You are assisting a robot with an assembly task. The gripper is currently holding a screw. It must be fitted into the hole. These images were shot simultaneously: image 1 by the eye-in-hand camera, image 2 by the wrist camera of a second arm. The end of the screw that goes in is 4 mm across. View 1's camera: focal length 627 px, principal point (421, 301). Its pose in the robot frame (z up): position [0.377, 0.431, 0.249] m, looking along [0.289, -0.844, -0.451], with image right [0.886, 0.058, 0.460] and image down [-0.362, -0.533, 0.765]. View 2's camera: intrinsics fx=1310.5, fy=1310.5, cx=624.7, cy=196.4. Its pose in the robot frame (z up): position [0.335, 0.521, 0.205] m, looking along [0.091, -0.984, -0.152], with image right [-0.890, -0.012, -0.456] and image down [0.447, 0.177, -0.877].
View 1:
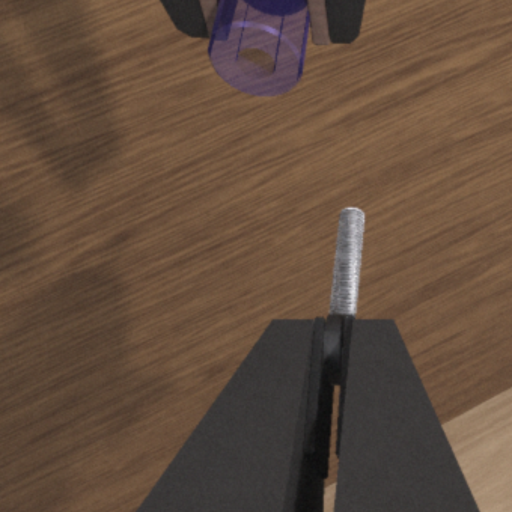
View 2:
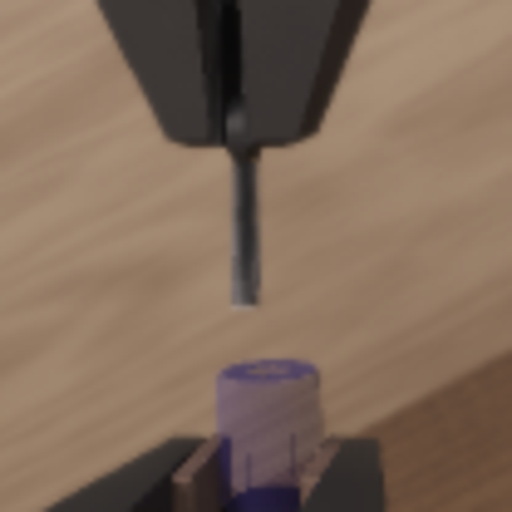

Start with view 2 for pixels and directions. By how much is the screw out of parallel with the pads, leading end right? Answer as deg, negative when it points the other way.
-1
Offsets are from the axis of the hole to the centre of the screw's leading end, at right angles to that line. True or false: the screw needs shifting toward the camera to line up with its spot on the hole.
True
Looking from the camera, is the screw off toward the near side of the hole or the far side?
Far side
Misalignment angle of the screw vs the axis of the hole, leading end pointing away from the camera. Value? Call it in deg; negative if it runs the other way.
+1
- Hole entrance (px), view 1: (255, 63)
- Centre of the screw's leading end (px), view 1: (352, 214)
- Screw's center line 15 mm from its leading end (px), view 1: (344, 297)
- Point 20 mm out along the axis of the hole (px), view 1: (230, 197)
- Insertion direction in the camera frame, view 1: [0.01, -0.88, 0.47]
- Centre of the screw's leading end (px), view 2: (246, 305)
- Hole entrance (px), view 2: (269, 370)
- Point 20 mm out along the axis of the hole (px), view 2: (265, 191)
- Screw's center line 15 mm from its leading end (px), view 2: (245, 192)
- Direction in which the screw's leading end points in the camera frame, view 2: [-0.03, 0.99, 0.11]
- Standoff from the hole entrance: 0.20 cm
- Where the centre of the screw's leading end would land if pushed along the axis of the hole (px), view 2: (246, 320)
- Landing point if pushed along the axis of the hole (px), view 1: (353, 204)
